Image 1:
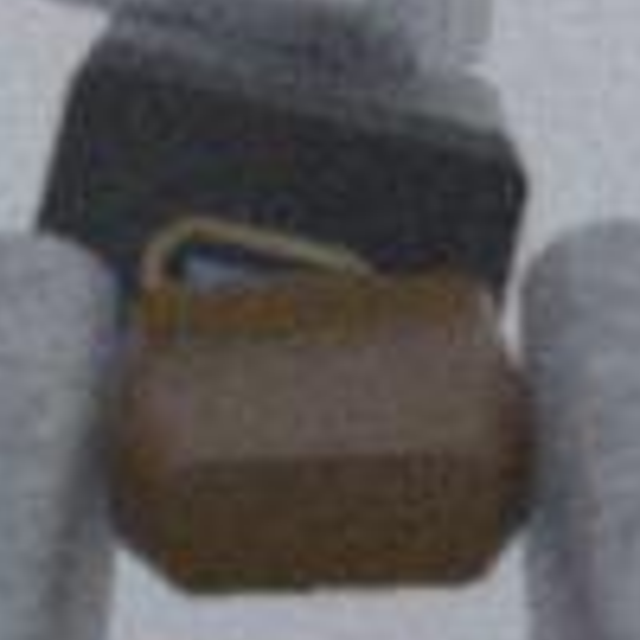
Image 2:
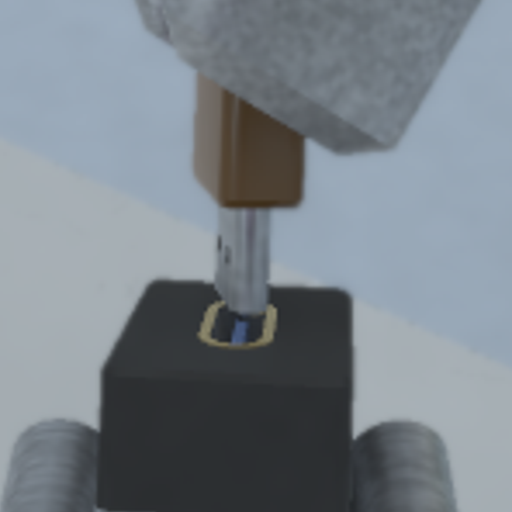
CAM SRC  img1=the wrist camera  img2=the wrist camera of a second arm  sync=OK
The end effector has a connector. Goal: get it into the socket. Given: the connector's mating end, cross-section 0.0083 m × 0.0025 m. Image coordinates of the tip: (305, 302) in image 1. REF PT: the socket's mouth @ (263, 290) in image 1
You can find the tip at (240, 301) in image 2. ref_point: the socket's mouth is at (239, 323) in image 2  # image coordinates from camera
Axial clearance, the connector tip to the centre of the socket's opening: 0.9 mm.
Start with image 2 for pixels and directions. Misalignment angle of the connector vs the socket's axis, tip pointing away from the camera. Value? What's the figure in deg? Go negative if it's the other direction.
-2
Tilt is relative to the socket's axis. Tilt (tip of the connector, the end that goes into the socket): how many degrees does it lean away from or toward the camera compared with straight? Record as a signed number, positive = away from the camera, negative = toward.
-2°
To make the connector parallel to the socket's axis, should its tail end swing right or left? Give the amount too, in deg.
0°
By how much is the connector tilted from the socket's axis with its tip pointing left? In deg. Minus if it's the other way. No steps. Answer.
0
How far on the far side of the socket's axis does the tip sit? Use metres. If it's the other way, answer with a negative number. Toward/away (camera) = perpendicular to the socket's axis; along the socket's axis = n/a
0.0018
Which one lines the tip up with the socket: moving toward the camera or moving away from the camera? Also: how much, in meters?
Toward, 0.0018 m
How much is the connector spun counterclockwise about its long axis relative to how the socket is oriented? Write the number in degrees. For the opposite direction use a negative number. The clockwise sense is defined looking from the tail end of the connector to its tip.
14
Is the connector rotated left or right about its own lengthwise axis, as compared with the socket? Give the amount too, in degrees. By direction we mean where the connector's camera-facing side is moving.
Right, 14°
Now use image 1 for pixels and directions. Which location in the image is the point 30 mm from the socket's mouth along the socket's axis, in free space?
(237, 517)
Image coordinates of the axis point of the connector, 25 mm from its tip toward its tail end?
(326, 494)
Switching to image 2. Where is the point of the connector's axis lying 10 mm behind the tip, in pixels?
(246, 145)
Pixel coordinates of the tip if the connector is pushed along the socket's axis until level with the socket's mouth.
(239, 315)
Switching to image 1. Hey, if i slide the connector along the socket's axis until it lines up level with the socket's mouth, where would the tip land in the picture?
(305, 297)
